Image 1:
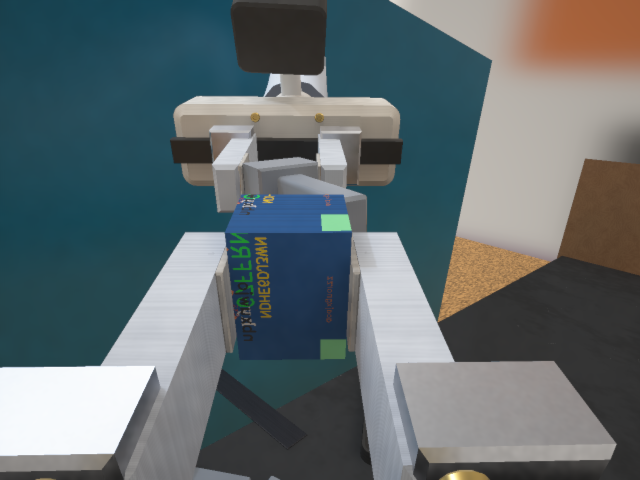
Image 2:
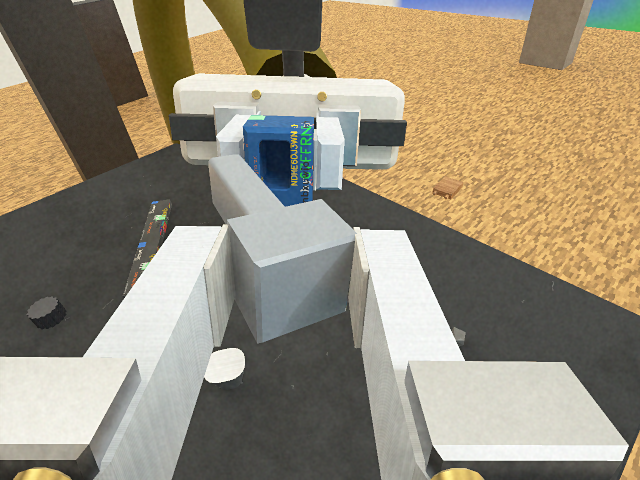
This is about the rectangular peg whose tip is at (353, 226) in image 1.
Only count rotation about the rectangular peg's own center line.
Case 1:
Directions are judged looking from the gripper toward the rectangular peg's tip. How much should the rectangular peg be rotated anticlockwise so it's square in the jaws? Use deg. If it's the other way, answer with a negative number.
2
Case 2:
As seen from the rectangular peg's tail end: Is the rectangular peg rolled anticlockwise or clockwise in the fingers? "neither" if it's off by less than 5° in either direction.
neither
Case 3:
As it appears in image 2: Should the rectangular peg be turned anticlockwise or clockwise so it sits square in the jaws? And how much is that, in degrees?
2° anticlockwise
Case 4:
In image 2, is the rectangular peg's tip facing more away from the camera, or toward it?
away
